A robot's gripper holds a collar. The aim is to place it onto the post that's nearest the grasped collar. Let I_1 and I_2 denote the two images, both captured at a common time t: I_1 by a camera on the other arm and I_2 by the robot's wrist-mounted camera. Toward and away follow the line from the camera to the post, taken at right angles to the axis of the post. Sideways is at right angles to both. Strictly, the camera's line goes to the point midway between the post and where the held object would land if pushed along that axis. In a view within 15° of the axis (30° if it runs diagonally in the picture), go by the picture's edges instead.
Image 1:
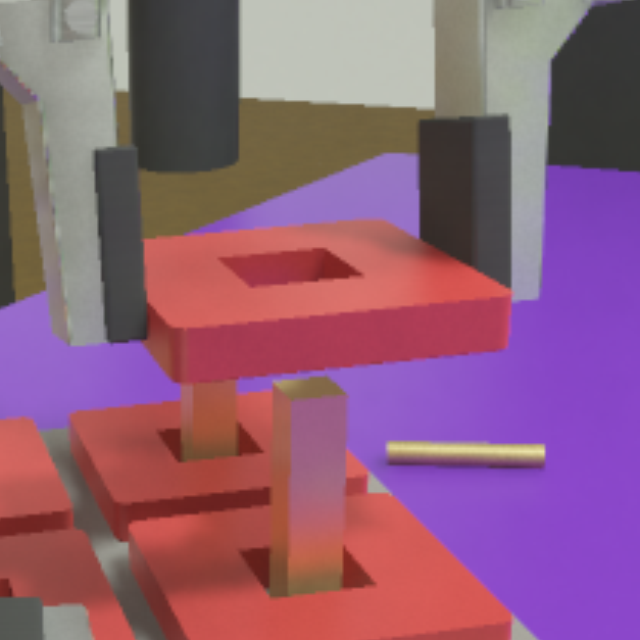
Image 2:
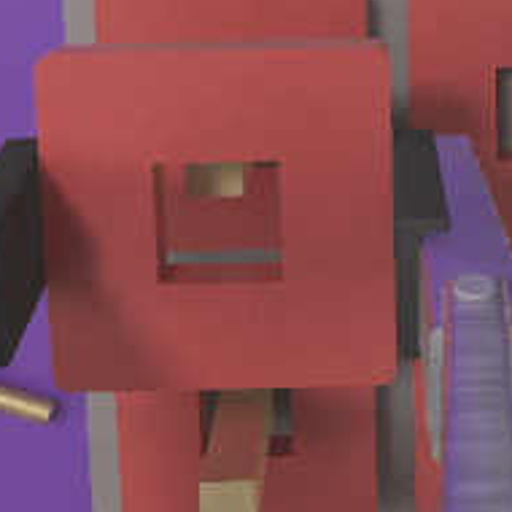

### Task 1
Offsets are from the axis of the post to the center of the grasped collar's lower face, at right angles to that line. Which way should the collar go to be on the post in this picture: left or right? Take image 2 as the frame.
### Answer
left
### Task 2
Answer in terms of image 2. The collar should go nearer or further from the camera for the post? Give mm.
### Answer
Nearer, 1.3 mm.
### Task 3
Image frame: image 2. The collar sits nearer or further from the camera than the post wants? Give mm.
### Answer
Further, 1.3 mm.
